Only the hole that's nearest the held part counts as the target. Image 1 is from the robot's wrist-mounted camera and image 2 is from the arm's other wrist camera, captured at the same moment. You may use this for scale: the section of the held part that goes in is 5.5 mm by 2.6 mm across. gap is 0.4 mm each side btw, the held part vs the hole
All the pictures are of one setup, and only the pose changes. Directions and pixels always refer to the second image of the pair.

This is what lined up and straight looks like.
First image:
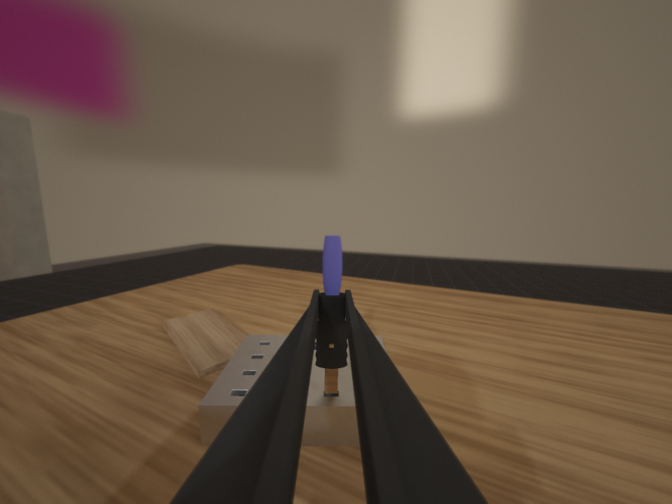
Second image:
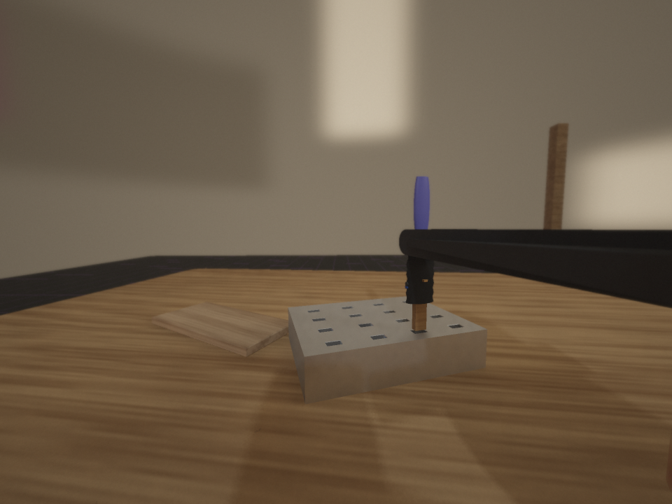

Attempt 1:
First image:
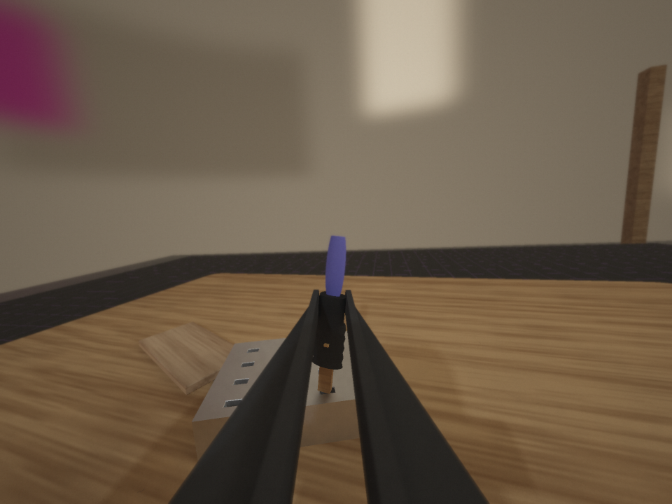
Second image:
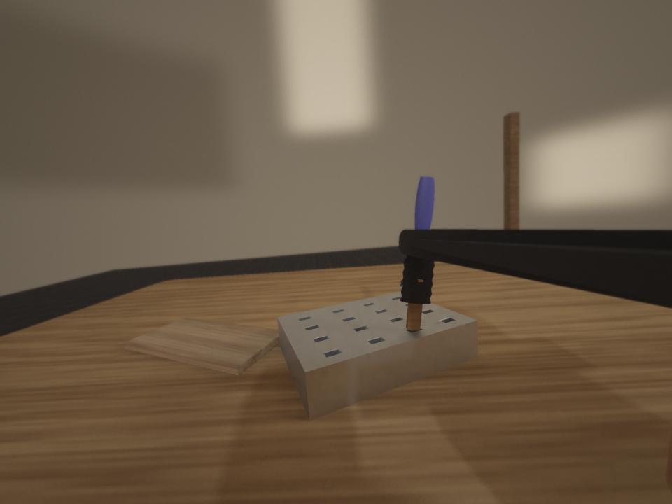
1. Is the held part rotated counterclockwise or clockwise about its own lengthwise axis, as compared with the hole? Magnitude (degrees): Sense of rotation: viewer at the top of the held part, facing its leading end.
22.2° clockwise

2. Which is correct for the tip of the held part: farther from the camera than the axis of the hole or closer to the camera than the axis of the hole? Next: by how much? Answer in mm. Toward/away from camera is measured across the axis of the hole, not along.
1.0 mm closer

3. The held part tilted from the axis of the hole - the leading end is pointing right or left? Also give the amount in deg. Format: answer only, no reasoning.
7.4° left
